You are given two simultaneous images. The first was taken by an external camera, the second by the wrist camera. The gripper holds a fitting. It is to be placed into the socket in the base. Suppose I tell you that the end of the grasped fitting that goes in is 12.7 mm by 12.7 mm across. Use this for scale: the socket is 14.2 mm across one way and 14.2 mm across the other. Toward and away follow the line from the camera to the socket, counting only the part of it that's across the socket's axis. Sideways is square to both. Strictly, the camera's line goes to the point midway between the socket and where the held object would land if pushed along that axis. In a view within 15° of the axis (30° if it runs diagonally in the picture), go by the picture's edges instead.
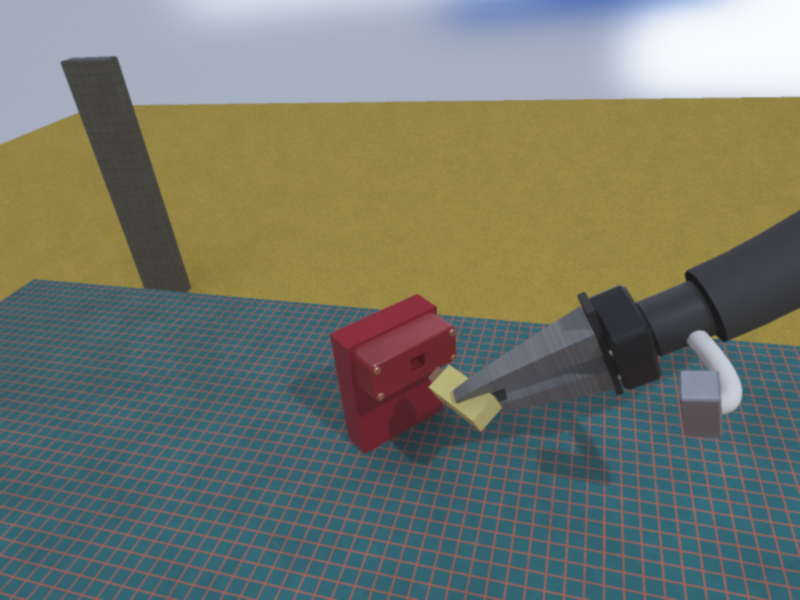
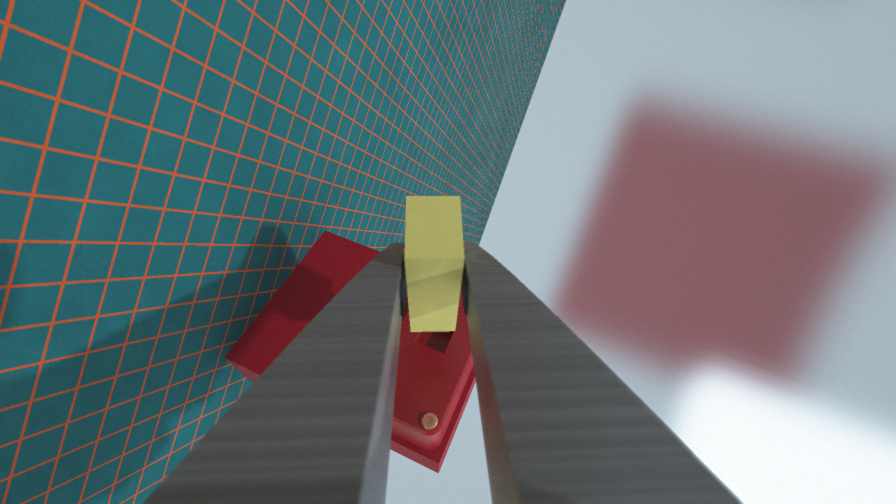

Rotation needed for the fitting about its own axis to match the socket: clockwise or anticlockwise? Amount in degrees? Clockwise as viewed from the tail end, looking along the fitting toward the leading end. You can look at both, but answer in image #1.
Clockwise, 26°
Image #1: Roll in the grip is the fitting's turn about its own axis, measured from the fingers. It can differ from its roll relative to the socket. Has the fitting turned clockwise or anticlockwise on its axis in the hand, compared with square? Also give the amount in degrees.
0°
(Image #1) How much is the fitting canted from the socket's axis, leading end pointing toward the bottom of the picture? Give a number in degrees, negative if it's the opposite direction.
1
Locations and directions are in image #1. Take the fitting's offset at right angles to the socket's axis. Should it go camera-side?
Yes.
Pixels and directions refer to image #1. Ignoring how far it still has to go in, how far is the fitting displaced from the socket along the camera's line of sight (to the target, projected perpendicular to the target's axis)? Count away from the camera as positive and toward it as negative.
+1.7 mm
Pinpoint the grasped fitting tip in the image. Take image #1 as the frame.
(435, 376)
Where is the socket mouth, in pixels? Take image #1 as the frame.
(418, 363)
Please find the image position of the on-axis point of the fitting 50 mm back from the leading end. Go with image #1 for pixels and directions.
(476, 406)
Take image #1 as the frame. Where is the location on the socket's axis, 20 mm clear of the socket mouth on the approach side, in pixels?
(432, 374)
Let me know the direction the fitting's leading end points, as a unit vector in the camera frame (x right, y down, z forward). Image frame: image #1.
[-0.59, -0.38, 0.72]
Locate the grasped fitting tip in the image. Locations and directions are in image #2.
(432, 313)
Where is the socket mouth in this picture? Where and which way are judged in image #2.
(435, 333)
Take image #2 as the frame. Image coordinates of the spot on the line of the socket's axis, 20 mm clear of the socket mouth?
(435, 314)
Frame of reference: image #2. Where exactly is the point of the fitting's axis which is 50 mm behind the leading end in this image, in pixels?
(433, 247)
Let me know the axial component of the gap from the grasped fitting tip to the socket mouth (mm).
22.5 mm
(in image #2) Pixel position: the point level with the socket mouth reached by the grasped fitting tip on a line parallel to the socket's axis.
(432, 335)
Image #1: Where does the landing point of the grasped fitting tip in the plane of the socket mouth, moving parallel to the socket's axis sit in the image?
(419, 363)
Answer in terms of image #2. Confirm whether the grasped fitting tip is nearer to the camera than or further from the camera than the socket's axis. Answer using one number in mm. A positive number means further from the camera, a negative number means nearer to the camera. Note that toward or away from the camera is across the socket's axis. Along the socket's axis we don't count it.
-1.0
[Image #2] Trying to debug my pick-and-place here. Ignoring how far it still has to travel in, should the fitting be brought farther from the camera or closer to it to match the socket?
Farther
